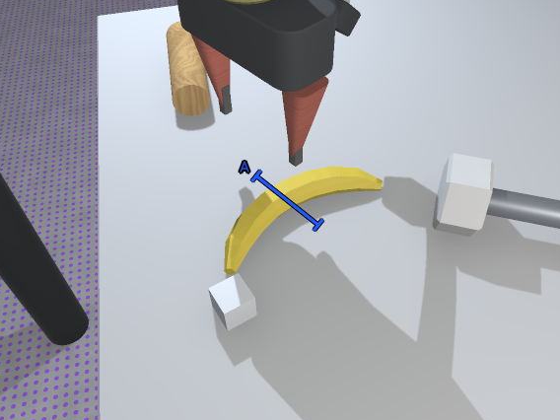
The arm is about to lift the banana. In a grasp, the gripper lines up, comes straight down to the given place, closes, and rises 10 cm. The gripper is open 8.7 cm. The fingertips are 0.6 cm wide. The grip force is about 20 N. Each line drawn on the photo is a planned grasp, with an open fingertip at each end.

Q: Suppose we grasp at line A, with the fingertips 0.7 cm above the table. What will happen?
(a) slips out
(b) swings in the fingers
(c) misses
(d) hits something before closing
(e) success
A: e
